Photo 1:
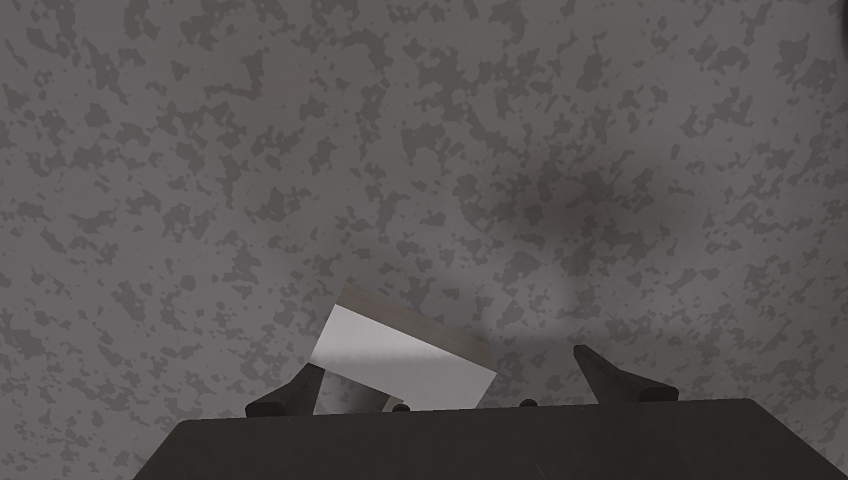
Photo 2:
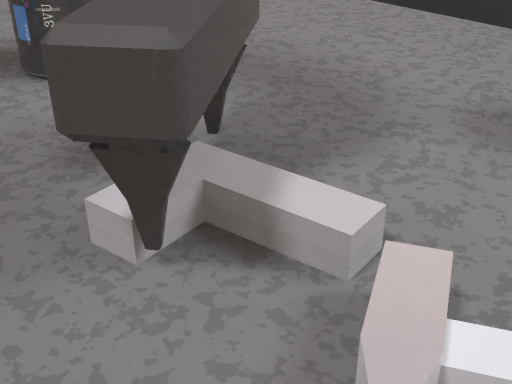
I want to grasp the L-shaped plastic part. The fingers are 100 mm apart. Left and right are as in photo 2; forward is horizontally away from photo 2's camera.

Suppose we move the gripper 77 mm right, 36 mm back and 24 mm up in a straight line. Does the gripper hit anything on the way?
No.
